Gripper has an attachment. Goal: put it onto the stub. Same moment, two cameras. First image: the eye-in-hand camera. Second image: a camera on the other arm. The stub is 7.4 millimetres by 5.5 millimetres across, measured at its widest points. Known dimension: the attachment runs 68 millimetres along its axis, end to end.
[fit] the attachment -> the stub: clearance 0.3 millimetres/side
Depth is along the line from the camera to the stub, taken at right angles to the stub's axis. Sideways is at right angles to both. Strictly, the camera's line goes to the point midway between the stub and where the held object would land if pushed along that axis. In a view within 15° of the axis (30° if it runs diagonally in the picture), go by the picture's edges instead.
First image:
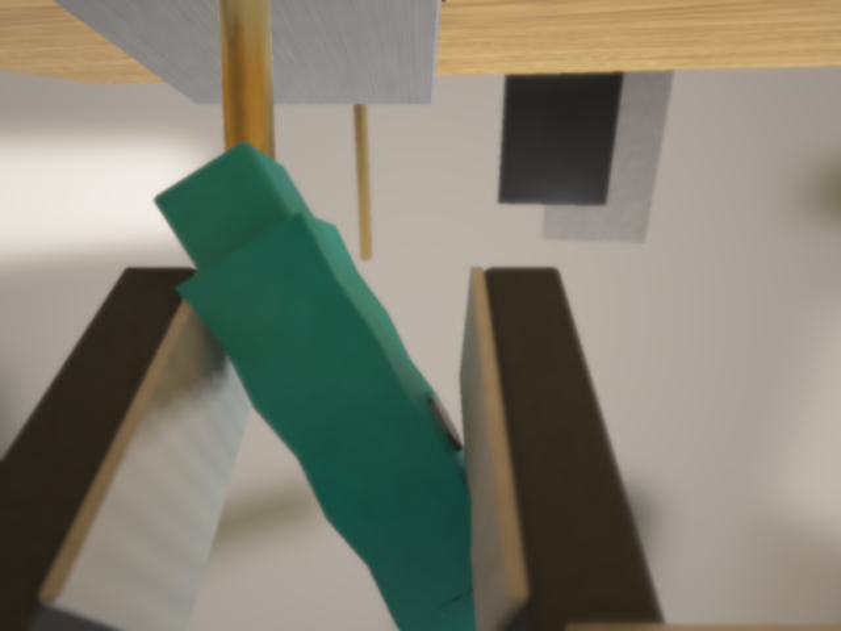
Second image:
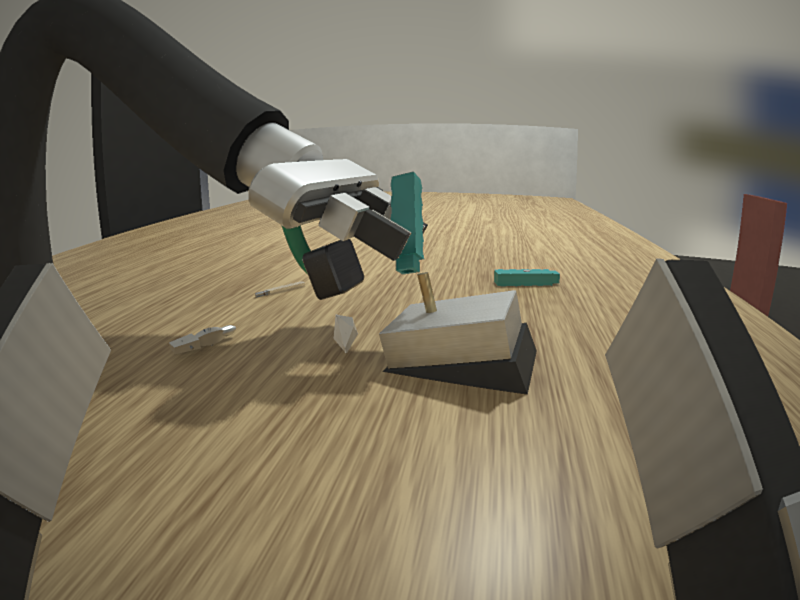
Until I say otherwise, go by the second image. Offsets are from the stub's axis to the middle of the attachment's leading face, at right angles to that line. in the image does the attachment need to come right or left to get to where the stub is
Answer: right
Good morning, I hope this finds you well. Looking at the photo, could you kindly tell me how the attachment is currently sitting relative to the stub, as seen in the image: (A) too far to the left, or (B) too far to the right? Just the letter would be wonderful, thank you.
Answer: A
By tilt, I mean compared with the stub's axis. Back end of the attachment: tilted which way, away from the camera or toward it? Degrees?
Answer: Away from the camera, 28°
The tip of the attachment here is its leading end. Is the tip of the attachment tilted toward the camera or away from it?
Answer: toward
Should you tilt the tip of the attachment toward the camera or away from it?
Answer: away
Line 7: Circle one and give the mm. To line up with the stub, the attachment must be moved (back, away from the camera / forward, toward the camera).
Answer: Forward, toward the camera, 4.2 mm
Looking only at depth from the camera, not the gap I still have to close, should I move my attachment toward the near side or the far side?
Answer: Toward the near side.
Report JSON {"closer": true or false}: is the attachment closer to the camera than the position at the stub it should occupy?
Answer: {"closer": false}
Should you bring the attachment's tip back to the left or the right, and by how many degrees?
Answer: The right, 12°
